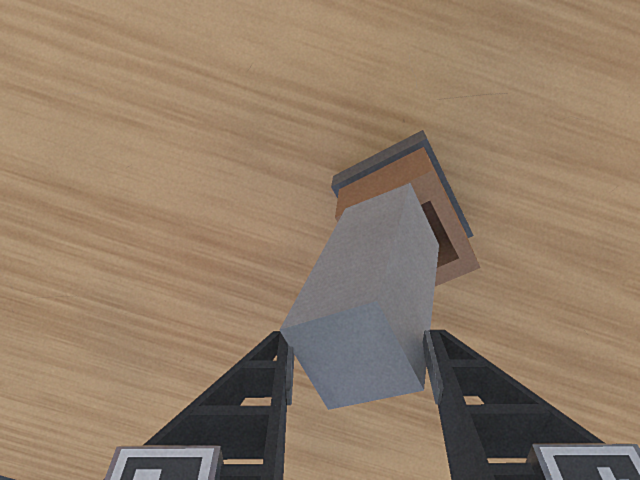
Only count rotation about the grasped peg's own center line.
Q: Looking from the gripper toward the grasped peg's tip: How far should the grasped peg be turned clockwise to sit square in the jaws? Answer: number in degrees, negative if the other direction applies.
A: 28

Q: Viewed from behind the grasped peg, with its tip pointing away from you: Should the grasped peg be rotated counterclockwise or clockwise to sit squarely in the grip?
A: clockwise

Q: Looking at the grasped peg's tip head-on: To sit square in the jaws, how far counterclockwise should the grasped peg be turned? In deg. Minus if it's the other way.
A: 28

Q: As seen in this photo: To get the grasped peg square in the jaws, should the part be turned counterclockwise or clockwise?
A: clockwise
